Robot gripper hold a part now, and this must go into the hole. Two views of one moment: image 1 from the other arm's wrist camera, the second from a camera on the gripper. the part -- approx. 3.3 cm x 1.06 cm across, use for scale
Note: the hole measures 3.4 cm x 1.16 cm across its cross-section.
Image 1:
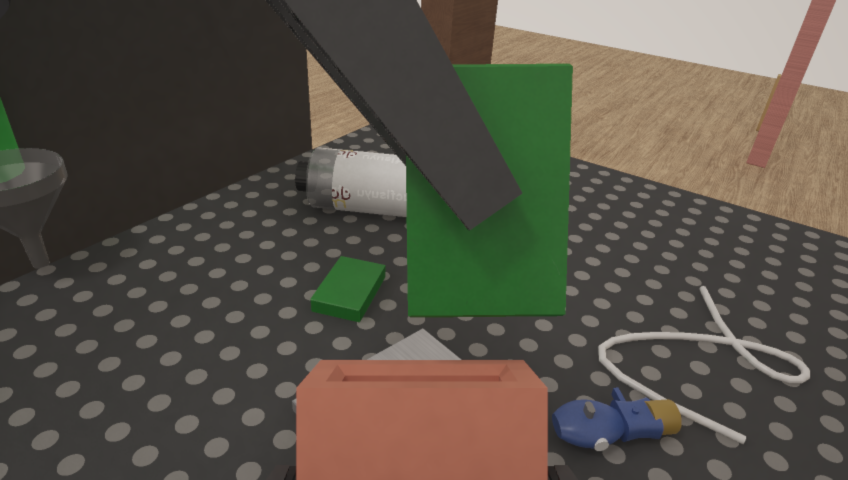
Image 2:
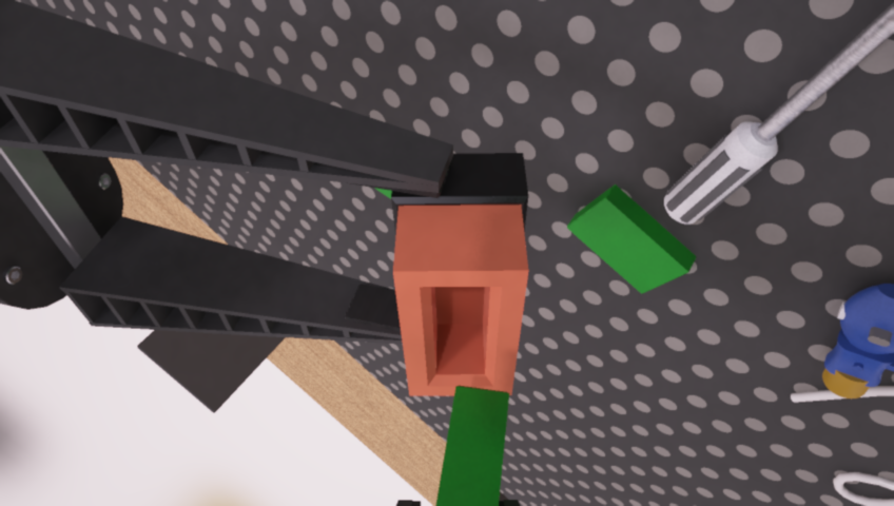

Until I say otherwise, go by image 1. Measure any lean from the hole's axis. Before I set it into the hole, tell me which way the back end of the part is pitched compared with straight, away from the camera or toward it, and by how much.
Toward the camera by 9°

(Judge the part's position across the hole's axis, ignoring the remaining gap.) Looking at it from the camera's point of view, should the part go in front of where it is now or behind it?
front

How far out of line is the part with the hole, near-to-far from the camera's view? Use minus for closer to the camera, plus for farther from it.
+5 mm

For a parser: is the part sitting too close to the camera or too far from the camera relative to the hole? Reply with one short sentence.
It is too far from the camera.

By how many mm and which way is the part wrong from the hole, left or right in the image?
13 mm right

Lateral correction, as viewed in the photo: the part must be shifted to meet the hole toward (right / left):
Left

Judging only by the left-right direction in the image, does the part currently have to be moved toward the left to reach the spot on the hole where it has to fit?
Yes
